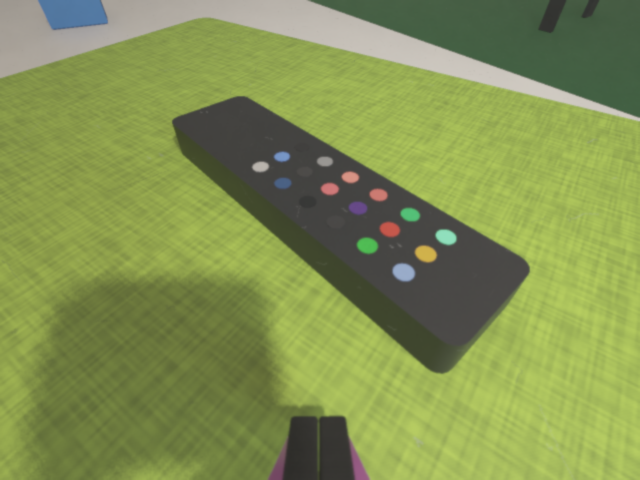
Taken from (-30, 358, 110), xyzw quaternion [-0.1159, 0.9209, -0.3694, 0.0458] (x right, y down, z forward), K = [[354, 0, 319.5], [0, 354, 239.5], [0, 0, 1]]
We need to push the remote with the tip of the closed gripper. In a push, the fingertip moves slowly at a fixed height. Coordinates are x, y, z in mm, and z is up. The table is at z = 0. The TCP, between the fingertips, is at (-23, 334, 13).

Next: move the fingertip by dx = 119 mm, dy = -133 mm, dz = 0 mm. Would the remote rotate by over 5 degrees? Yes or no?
No

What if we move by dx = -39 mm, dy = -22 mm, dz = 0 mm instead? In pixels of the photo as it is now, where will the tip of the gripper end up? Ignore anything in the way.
(480, 389)
